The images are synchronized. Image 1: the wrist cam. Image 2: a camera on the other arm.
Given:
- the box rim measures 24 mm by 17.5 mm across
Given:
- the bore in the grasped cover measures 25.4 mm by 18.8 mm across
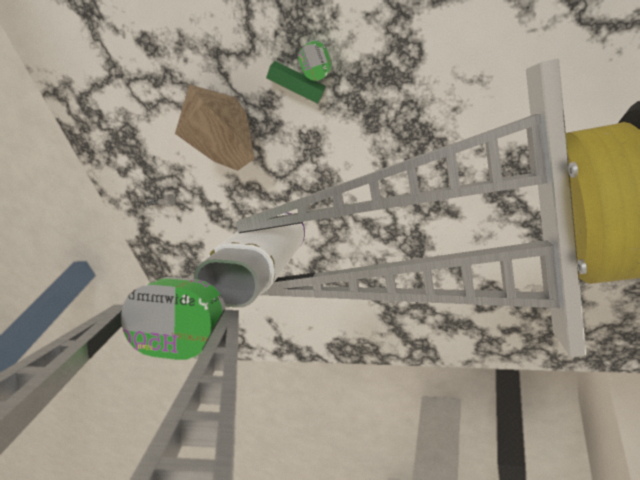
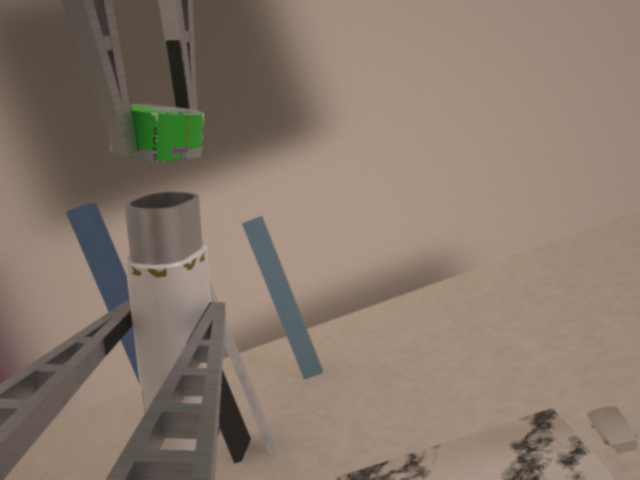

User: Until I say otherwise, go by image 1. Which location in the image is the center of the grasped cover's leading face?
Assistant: [184, 311]
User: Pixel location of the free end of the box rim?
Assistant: [225, 283]
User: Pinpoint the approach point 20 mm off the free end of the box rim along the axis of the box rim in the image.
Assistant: [205, 303]
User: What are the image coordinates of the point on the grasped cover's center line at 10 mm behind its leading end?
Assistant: [170, 319]
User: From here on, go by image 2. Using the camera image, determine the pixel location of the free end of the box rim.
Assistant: [163, 199]
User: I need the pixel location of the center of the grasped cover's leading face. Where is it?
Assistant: [158, 153]
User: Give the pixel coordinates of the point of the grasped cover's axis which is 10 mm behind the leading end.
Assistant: [159, 120]
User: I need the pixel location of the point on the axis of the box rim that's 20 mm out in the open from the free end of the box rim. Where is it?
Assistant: [157, 131]
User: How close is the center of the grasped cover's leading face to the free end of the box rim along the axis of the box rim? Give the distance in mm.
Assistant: 12.2 mm
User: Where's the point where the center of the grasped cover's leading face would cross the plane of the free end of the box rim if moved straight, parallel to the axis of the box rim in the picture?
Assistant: [161, 191]
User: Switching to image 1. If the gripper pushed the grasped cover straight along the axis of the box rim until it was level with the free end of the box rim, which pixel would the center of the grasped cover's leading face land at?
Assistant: [197, 299]
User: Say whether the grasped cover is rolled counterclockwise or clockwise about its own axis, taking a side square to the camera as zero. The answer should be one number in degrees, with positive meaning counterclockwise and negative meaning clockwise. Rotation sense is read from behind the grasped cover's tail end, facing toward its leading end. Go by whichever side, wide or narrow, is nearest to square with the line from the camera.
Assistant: -34
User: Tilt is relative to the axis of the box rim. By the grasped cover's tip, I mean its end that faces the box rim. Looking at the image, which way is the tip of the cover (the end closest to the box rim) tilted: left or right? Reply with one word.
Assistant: right
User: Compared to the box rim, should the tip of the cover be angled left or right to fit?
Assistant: Left.
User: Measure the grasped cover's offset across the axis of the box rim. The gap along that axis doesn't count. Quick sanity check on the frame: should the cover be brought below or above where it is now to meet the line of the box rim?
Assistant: Above
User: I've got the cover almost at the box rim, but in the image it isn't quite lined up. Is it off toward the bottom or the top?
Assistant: bottom
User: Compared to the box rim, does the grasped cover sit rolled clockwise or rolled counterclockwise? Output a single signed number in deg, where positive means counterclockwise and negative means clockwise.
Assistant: 0
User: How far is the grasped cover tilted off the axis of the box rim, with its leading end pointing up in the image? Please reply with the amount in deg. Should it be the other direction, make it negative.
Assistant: -7
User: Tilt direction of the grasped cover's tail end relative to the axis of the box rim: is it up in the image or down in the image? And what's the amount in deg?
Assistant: 7 degrees up
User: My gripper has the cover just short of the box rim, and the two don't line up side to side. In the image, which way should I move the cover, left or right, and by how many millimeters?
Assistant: Right, 10.9 mm
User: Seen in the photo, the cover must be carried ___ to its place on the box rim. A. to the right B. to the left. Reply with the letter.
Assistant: A
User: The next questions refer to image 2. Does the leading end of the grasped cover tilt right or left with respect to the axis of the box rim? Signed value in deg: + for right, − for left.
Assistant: -7
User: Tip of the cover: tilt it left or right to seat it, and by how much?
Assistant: Right by 7°
